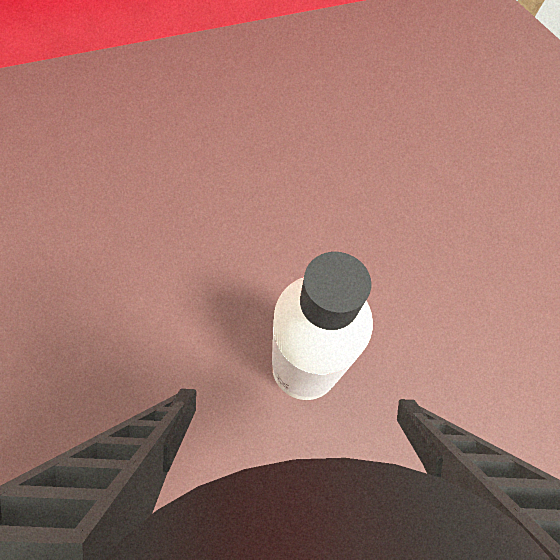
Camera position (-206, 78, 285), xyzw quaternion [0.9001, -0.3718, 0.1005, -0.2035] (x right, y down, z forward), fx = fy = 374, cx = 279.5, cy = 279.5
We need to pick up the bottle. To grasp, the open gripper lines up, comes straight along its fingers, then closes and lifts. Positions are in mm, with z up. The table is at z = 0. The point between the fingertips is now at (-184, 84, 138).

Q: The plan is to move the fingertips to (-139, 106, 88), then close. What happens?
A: It's held firmly, and lifts cleanly.

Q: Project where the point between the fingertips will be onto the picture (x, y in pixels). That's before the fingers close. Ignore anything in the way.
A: (318, 329)

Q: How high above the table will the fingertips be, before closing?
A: 88 mm

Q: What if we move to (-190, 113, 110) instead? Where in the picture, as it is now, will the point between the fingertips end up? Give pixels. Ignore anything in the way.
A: (239, 376)

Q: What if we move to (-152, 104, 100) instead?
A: (307, 339)

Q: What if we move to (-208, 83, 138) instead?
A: (253, 457)

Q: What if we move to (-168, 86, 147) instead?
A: (325, 365)
